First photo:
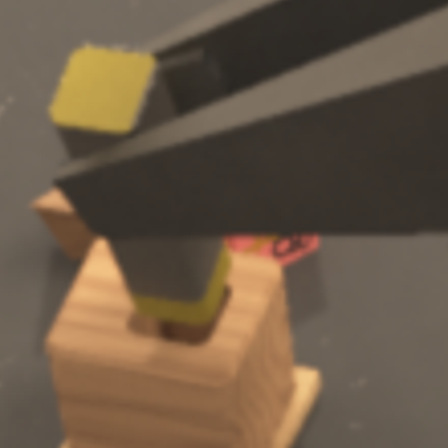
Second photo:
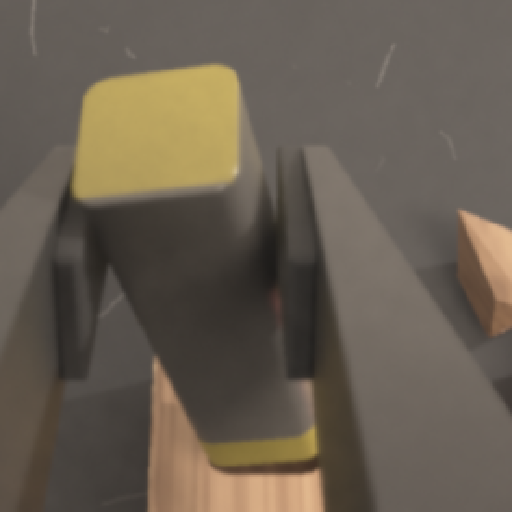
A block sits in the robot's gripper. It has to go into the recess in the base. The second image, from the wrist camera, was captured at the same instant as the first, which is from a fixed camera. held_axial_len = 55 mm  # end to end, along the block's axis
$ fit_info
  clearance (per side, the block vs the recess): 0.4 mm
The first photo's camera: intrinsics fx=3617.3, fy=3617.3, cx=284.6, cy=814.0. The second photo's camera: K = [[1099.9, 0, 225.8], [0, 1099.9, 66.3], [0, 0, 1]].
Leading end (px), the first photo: [183, 284]
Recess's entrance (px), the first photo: [179, 308]
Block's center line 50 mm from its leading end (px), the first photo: [111, 107]
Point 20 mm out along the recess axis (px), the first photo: [165, 224]
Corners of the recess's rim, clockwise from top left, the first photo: [152, 268], [237, 283], [207, 348], [121, 332]
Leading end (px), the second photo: [262, 406]
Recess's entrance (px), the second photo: [265, 414]
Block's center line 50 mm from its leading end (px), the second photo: [169, 164]
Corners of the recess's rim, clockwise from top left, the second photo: [206, 359], [321, 359], [327, 474], [205, 474]
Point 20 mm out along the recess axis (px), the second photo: [269, 346]
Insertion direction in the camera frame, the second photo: [0.00, 0.64, 0.77]
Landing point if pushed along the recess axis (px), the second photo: [261, 427]
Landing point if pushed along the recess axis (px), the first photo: [187, 312]
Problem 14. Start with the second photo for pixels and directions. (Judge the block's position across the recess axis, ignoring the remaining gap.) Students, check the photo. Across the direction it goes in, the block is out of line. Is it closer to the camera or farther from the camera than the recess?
Closer
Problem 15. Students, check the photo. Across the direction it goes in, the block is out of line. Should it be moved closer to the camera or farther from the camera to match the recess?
Farther
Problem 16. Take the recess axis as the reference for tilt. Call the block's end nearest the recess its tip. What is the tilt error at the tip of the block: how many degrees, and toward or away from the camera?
2.1° toward the camera
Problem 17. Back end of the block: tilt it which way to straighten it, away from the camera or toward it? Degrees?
Toward the camera, 2.1°
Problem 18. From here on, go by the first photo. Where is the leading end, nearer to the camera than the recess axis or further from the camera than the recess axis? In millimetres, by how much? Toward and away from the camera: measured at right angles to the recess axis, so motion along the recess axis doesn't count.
Nearer, 1.2 mm
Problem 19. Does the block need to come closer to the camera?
No.
